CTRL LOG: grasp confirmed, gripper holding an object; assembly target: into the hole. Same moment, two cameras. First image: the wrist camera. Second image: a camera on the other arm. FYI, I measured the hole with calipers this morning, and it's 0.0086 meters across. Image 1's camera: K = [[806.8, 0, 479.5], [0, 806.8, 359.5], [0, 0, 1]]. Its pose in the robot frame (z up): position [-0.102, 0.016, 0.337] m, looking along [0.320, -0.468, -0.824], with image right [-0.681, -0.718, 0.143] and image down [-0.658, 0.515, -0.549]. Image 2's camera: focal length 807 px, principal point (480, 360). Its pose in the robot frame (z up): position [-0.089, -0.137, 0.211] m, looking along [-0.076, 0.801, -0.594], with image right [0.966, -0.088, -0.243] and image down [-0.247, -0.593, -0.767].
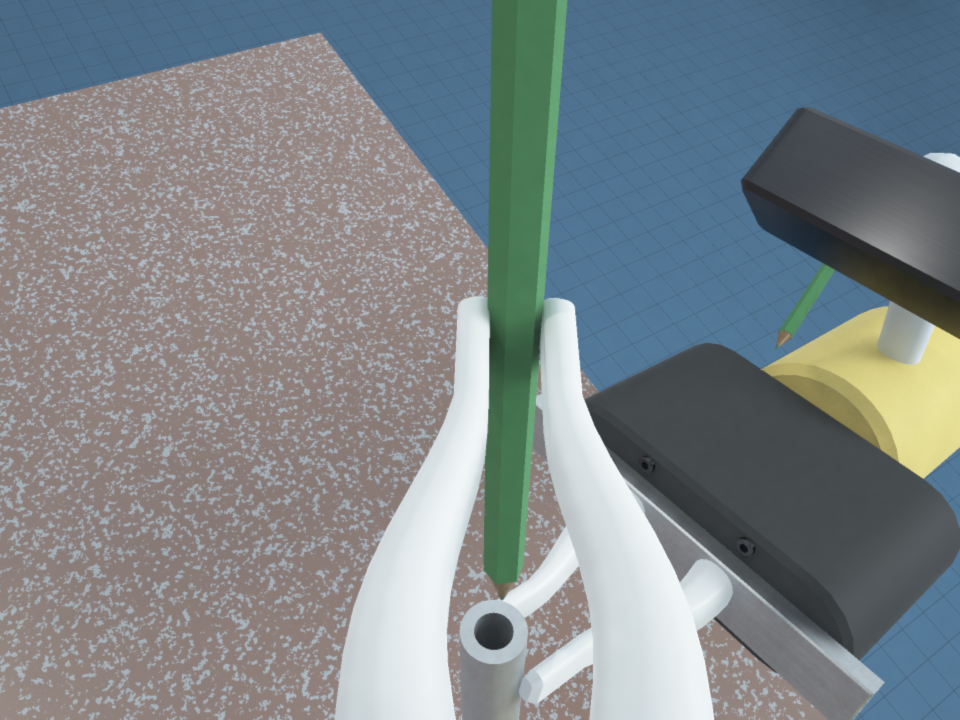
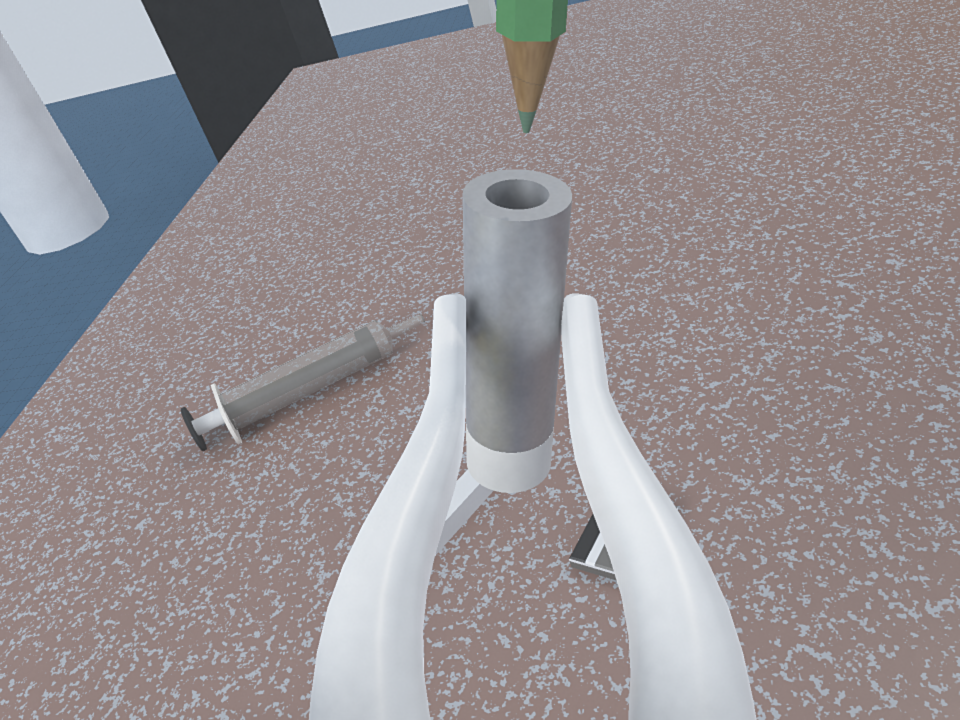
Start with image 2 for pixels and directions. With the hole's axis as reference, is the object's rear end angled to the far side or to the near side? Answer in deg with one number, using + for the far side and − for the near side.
0.0
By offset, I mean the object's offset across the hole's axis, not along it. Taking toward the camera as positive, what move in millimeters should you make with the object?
-2.5 mm
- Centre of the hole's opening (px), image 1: (493, 631)
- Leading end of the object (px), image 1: (501, 598)
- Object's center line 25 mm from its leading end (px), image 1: (505, 530)
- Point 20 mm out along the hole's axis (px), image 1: (496, 582)
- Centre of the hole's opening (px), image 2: (517, 193)
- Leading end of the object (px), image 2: (526, 132)
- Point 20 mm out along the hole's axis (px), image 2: (522, 40)
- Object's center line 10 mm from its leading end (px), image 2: (530, 49)
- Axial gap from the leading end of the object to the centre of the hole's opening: 9.8 mm
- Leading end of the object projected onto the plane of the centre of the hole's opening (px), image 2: (523, 203)
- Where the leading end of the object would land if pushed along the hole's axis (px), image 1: (500, 621)
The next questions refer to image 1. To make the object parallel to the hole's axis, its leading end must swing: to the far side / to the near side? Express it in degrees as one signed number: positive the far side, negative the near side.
0.3
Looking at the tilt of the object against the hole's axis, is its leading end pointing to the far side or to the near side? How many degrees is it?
0.3 degrees to the near side
